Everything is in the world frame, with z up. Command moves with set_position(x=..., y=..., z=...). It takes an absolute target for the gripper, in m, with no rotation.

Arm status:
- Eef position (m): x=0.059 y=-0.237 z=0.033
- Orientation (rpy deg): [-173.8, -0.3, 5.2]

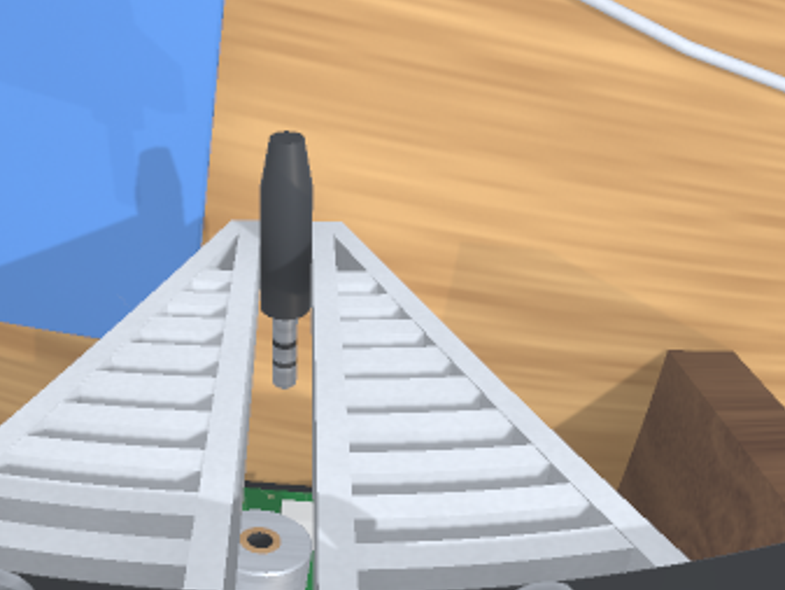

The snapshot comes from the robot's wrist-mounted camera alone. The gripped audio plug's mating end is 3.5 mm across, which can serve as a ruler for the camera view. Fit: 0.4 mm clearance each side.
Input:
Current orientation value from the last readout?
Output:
[-173.8, -0.3, 5.2]
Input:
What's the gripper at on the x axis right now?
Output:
0.059 m
